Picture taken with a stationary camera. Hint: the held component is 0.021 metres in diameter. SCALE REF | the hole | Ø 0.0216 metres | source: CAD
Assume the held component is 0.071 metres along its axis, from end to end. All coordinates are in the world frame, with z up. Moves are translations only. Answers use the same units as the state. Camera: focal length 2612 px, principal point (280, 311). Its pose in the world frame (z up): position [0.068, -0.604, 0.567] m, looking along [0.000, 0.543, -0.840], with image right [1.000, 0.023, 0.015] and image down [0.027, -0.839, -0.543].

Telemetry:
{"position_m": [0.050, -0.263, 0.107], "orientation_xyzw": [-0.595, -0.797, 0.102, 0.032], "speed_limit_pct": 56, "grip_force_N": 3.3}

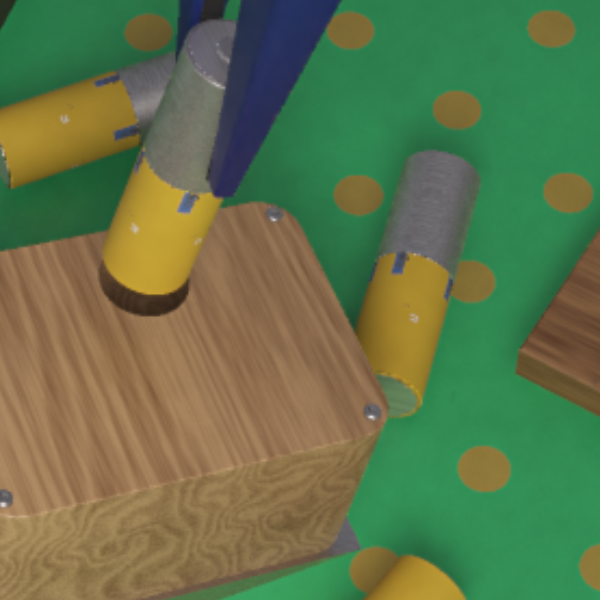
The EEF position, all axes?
[0.050, -0.263, 0.107]

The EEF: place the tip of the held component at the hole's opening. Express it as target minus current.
[-0.001, 0.000, -0.008]
